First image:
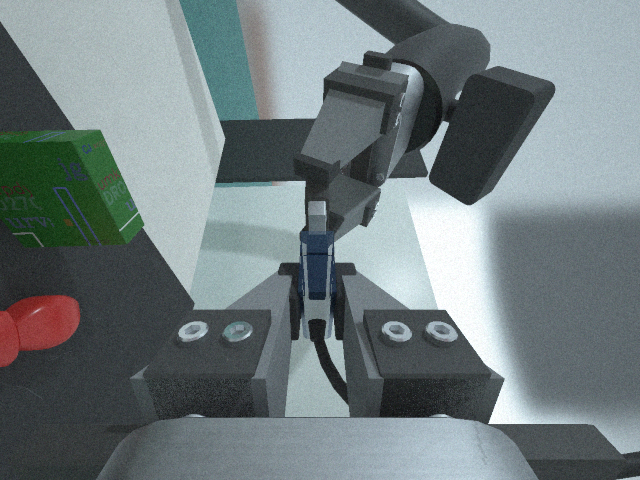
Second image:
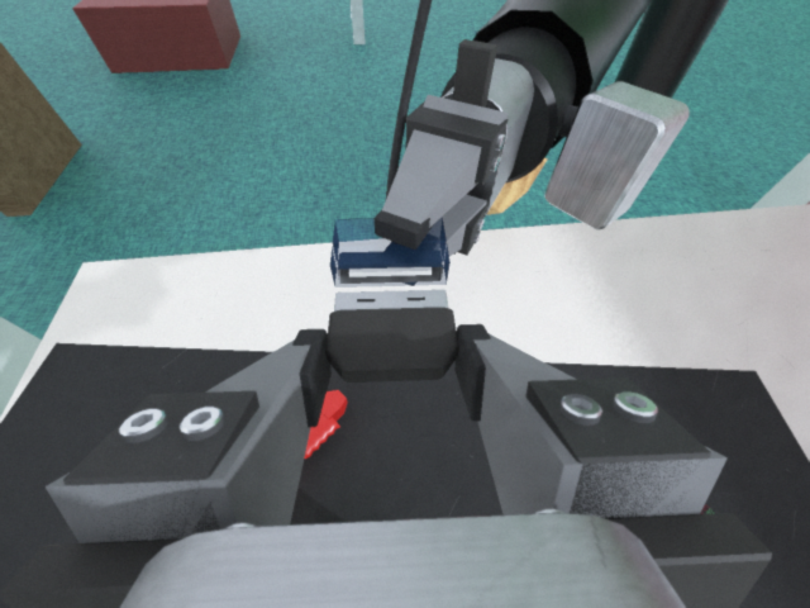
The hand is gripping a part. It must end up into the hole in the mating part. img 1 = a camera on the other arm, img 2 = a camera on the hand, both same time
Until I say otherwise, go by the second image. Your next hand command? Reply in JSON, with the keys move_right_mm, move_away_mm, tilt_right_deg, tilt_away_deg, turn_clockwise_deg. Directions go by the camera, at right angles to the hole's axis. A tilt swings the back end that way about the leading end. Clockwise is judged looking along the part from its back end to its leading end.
{"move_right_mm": 0.0, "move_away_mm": 0.0, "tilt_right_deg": 0, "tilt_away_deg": 0, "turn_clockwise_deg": 0}

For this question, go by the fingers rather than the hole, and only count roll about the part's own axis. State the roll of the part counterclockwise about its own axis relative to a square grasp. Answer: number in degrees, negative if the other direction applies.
0
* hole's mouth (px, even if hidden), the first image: (317, 262)
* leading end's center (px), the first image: (317, 244)
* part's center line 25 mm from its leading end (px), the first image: (317, 201)
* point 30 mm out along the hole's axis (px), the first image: (317, 207)
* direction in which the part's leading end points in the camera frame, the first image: [0.00, 0.79, -0.61]
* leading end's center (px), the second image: (391, 297)
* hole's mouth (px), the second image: (390, 275)
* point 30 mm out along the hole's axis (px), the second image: (392, 356)
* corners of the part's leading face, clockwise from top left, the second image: (335, 291), (446, 288), (444, 302), (338, 305)
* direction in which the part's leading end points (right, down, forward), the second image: [-0.04, -0.80, 0.59]
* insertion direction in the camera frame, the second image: [-0.04, -0.80, 0.59]
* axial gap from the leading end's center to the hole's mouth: 9.1 mm
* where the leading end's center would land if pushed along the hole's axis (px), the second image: (390, 275)
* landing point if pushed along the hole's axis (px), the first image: (317, 262)
